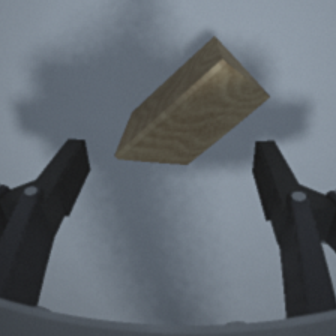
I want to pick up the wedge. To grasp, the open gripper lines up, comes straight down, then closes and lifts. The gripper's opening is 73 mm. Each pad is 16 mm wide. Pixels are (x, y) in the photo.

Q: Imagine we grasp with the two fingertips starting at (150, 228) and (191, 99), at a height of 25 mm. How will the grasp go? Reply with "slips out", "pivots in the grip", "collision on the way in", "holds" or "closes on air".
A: collision on the way in
